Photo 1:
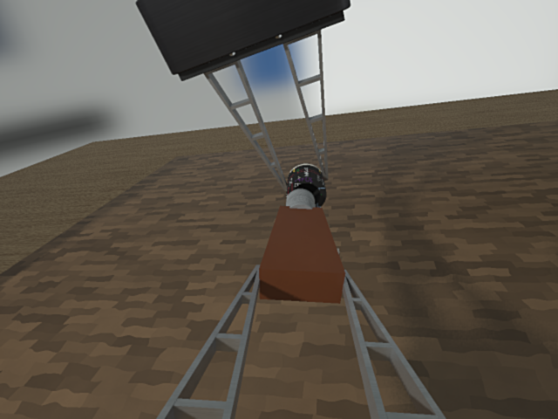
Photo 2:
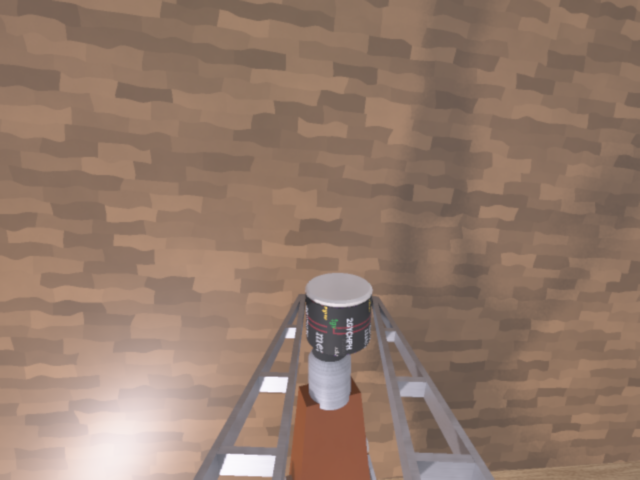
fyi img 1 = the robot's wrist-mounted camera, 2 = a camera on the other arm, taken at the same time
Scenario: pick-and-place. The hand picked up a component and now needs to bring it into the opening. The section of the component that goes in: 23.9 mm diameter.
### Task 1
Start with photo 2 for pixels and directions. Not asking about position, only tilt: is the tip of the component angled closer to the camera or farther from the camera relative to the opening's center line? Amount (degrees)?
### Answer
0 degrees

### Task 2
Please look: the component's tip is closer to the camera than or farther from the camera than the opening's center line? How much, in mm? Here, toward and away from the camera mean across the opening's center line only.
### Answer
3 mm closer

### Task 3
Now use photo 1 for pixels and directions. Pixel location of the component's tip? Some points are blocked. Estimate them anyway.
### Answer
[300, 198]

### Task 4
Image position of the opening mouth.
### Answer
[306, 195]

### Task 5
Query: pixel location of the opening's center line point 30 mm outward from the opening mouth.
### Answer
[307, 214]

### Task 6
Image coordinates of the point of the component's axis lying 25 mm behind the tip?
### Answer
[300, 214]

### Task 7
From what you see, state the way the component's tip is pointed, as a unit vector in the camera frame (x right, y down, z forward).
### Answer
[0.05, -0.51, 0.86]

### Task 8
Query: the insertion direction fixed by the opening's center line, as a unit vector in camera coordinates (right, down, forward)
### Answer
[0.05, -0.51, 0.86]

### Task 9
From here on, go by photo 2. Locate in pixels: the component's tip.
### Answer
[329, 350]

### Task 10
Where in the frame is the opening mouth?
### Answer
[338, 335]

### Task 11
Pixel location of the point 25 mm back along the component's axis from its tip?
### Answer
[329, 387]

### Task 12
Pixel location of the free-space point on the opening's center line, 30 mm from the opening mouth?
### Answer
[337, 380]

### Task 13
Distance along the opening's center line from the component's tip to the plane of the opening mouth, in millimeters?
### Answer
8 mm

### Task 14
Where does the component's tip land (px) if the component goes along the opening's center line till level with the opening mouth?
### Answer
[329, 338]

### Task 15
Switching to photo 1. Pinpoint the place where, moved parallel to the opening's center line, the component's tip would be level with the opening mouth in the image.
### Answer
[300, 194]

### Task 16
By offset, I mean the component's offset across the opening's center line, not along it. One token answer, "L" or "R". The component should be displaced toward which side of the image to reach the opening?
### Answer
R

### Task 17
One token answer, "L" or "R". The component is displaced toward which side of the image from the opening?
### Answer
L
